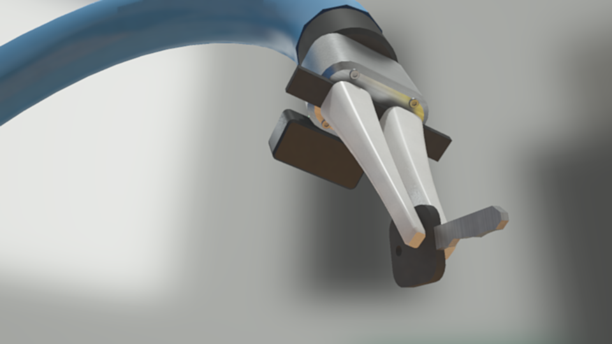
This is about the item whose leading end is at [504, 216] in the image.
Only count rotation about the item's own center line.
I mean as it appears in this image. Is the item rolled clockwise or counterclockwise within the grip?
counterclockwise
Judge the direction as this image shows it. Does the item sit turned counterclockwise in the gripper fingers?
yes
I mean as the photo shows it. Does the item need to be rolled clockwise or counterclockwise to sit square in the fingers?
clockwise
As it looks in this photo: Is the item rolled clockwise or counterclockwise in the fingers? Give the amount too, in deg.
counterclockwise, 18°
